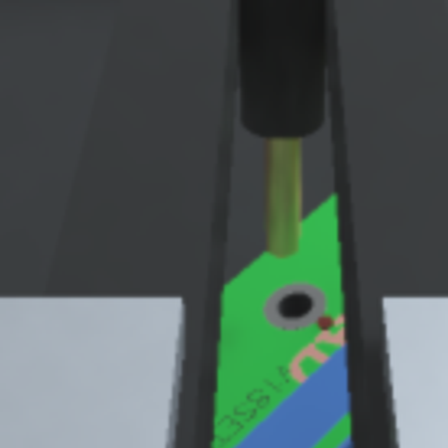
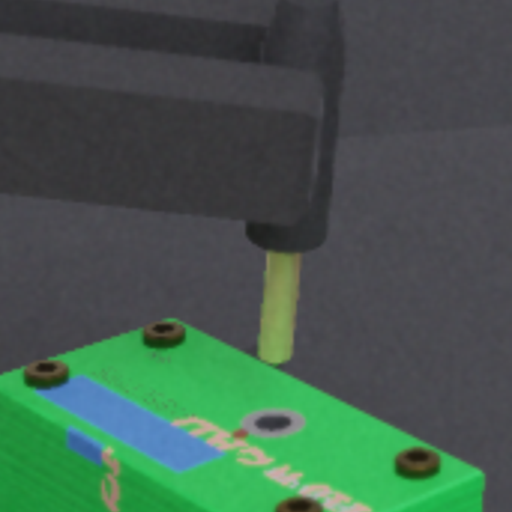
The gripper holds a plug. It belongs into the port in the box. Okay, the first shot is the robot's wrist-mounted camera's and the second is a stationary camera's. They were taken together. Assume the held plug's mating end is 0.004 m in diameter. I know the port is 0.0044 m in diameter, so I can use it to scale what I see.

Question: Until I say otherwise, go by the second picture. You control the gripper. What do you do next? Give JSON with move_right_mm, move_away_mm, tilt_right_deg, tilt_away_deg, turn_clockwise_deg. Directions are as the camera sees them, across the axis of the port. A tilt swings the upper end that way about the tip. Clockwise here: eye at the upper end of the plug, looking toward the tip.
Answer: {"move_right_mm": -0.2, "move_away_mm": -0.1, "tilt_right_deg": -4, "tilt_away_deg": 10, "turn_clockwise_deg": 0}
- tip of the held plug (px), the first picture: (282, 250)
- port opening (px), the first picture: (295, 306)
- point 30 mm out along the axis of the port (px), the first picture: (251, 105)
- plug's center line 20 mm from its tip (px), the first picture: (282, 101)
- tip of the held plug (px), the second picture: (274, 357)
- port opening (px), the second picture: (273, 423)
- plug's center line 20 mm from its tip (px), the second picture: (287, 217)
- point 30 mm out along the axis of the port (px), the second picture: (272, 194)
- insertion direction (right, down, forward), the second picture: [-0.05, 0.96, 0.26]
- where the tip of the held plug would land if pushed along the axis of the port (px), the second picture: (274, 422)
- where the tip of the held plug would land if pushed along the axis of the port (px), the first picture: (294, 305)
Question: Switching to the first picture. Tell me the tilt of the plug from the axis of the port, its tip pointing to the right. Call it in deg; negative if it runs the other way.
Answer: -10
